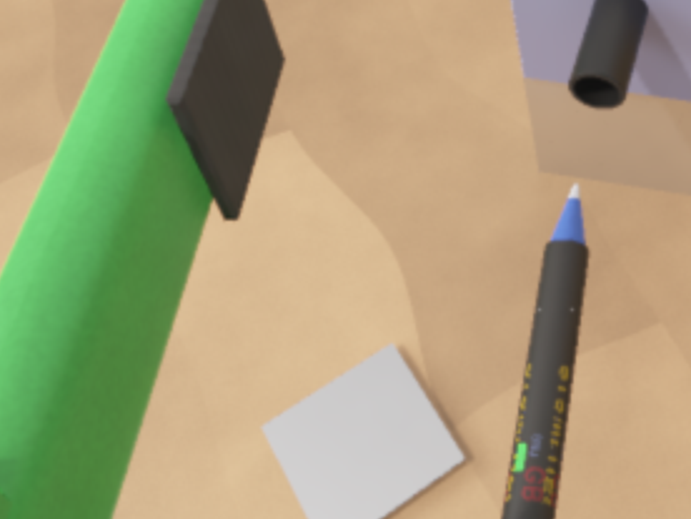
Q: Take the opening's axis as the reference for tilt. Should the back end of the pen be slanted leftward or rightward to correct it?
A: It should be slanted leftward.

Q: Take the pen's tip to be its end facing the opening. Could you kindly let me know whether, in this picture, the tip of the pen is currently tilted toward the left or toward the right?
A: The tip is tilted toward the left.

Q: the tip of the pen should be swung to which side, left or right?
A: right

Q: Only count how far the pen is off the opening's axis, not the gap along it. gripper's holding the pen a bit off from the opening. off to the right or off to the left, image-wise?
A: to the right

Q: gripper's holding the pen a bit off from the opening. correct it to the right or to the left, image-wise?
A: to the left

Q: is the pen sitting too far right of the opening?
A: yes
